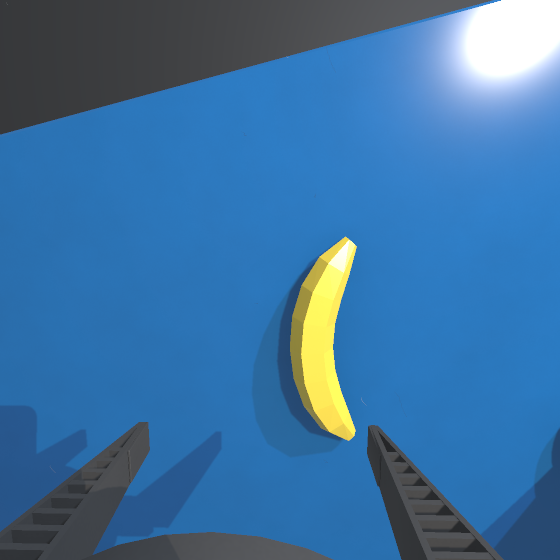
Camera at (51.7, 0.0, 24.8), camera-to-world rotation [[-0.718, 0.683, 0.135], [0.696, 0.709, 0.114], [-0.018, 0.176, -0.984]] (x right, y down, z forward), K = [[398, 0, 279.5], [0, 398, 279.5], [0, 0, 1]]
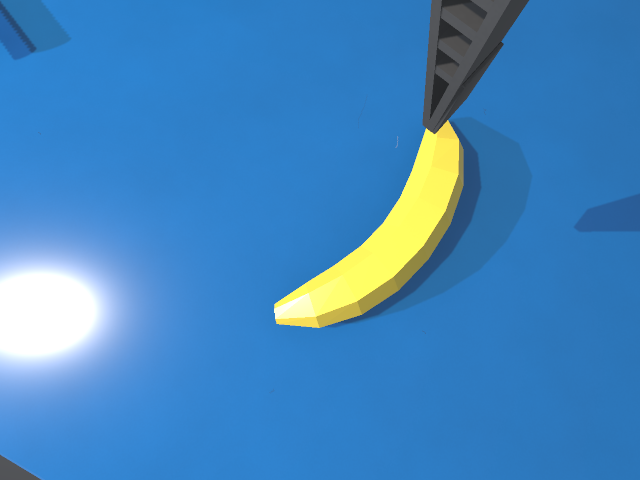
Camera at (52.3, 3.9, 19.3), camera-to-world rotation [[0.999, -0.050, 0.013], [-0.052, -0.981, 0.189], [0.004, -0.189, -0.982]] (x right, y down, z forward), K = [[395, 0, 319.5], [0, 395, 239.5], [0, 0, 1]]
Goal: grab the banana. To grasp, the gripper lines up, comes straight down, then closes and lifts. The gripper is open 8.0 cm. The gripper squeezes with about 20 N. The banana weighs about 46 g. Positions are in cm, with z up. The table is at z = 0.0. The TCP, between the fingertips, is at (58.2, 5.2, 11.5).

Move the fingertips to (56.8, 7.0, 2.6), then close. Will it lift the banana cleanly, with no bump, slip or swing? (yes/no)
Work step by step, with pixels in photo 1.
Open fingertips: (240, 356) and (376, 358)
Their height above the table: 2.6 cm
Way in: clear.
Between the pads: nothing. They close 0.3 cm short of it.
Answer: no

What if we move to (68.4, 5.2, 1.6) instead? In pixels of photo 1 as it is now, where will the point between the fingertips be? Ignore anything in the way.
(156, 451)

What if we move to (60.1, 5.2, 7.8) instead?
(235, 418)
